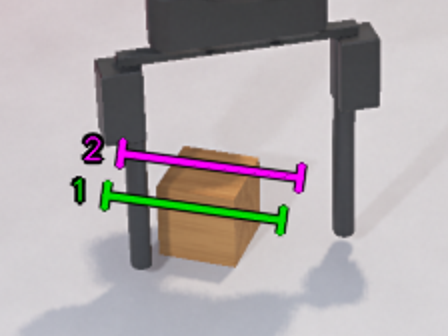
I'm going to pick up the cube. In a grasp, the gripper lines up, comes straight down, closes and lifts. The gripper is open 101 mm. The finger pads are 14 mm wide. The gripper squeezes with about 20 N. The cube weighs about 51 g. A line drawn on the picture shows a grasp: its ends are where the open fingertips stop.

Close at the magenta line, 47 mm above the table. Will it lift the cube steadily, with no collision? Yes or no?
No
